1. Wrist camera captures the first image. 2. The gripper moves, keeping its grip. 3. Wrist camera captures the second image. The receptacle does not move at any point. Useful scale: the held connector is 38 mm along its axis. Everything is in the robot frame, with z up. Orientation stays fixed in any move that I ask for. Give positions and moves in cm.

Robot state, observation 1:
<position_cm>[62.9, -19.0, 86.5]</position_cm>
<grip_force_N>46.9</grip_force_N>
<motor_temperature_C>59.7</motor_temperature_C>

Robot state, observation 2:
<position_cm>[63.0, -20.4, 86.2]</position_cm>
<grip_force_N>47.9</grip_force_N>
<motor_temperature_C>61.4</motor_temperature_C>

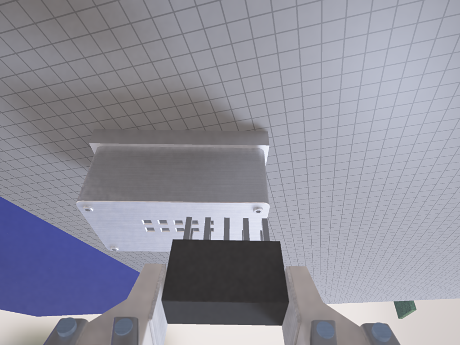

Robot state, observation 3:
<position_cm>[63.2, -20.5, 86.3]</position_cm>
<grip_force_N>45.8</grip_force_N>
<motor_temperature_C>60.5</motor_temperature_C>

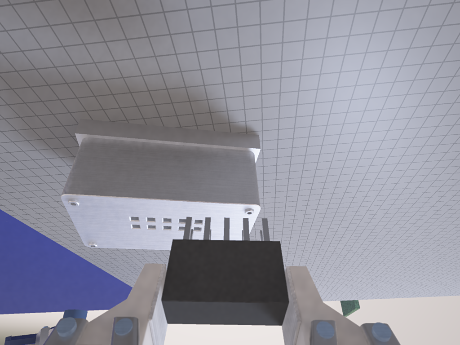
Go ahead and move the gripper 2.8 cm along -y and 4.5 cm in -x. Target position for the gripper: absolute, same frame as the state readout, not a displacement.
[58.7, -23.3, 86.3]
